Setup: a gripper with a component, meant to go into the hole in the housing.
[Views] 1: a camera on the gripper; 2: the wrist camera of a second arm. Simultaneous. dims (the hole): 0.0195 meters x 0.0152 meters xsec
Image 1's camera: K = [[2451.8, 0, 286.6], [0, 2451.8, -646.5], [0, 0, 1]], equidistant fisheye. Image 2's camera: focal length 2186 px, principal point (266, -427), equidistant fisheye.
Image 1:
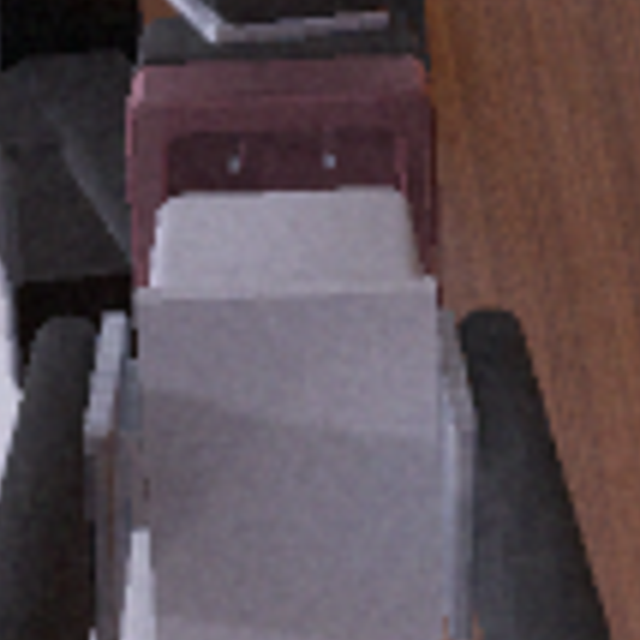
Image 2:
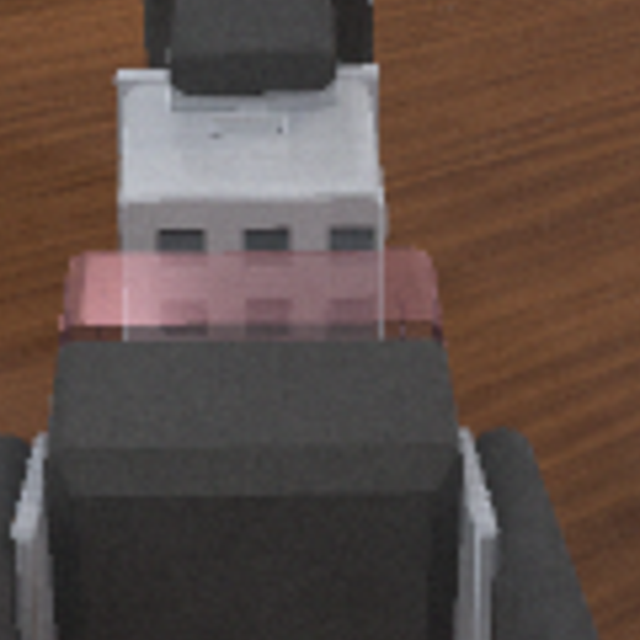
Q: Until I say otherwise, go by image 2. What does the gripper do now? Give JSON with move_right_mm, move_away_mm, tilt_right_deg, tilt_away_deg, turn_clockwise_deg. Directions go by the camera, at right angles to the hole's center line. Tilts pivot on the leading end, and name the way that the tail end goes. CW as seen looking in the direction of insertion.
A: {"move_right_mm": -0.1, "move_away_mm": 0.0, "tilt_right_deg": 0, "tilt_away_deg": 0, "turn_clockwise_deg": 0}
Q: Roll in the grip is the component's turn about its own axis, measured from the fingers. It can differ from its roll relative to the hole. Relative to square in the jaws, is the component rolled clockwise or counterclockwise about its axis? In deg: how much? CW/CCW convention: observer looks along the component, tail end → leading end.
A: 1° counterclockwise
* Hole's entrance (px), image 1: (287, 275)
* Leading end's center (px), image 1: (289, 340)
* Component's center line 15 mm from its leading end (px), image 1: (292, 440)
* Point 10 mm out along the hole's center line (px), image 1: (289, 332)
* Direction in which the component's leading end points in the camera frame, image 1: [-0.01, 0.03, 1.00]
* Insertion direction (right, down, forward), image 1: [-0.01, 0.03, 1.00]
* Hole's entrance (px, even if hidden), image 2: (252, 370)
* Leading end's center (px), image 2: (252, 283)
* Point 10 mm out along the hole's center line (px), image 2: (251, 292)
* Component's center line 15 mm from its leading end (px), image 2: (249, 182)
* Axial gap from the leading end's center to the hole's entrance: 11.1 mm
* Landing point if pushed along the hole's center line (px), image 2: (253, 370)
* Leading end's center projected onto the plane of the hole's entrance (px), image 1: (287, 276)
